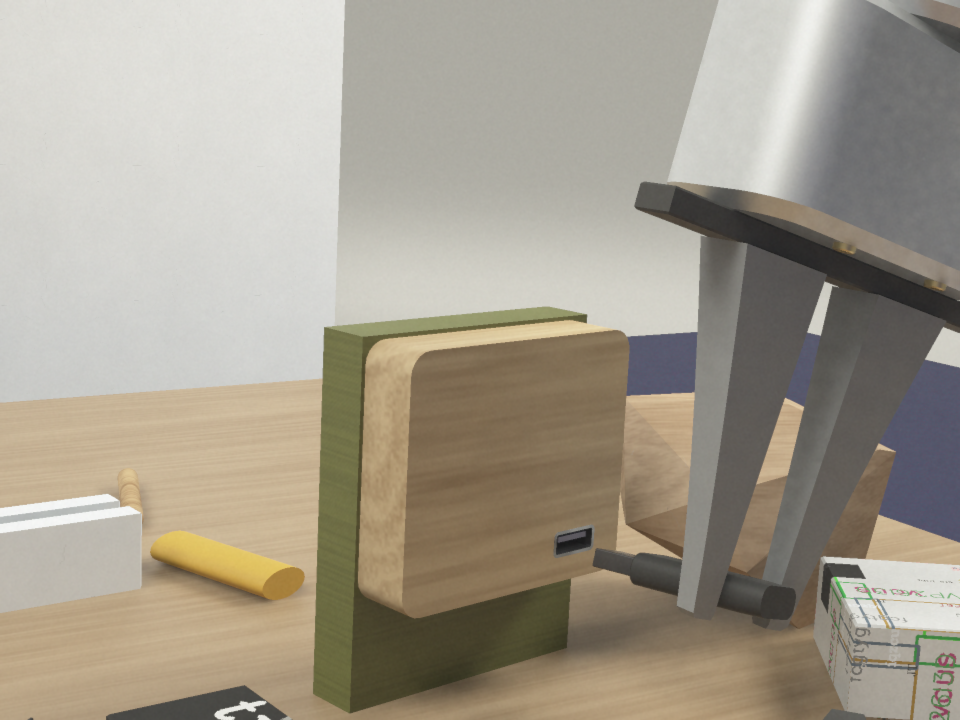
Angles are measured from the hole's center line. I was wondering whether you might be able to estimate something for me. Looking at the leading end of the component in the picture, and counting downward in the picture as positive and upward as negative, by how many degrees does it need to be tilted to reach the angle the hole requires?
-4.2°

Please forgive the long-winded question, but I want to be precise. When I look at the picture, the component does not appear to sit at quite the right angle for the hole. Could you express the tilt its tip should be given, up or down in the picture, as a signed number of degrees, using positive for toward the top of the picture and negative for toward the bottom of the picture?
+4.2°

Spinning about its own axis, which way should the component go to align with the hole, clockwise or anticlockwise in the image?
It should go anticlockwise.

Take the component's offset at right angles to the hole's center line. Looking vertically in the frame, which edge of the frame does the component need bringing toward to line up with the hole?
The top edge

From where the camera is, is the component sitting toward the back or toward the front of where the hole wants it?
back

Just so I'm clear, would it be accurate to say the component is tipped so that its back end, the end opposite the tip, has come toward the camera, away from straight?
No

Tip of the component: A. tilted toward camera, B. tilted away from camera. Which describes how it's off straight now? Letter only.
A

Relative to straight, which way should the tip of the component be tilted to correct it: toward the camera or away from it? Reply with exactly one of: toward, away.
away
